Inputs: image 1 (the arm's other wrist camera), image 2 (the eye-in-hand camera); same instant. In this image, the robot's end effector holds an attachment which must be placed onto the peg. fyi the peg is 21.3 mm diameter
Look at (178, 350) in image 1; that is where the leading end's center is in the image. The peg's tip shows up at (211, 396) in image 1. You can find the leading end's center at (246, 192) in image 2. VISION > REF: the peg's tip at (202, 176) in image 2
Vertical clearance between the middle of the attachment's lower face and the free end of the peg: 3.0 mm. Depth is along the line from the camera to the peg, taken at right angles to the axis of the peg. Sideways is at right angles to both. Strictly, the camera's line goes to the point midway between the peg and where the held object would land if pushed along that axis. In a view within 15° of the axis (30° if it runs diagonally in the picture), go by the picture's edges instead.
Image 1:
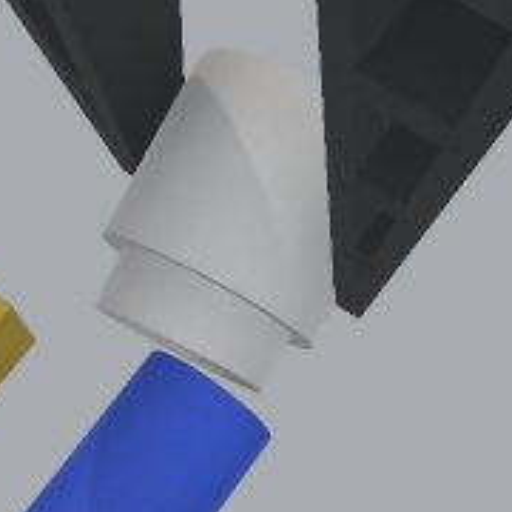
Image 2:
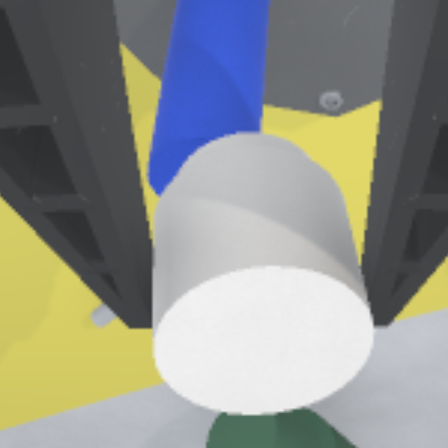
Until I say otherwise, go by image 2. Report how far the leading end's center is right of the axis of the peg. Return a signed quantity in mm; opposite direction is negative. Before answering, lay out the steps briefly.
Leading end at (246, 192), peg at (202, 176)
Gap along the axis ≈ 3.0 mm
Pushed straight on, it lands at (247, 180)
Its miss has a component of 45.1 px right
Scale that way ≈ 5.26 px/mm
Offset = 45.1 / 5.26 = 8.6 mm
Answer: 8.6
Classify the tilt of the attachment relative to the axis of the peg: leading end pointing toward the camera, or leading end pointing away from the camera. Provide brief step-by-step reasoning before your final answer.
Leading end at (246, 192)
30 mm back along its center line: (259, 305)
If it were straight, that would be at (239, 326)
The difference has a component of 18.8 px toward the camera
At about 3.25 px/mm, that's 18.8 / 3.25 = 5.8 mm
Its tail end leans asin(5.8 / 30) = 11° that way, so its leading end points away from the camera
Answer: away
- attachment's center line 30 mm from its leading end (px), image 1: (272, 175)
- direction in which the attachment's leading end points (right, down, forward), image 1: [-0.45, 0.89, -0.11]
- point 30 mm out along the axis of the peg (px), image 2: (190, 307)
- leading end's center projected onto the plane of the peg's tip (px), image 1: (165, 366)
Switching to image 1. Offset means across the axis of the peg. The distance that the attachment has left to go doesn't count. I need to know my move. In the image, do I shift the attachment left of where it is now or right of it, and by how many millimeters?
Right of it, 7.9 mm
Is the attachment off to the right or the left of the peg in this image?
The left
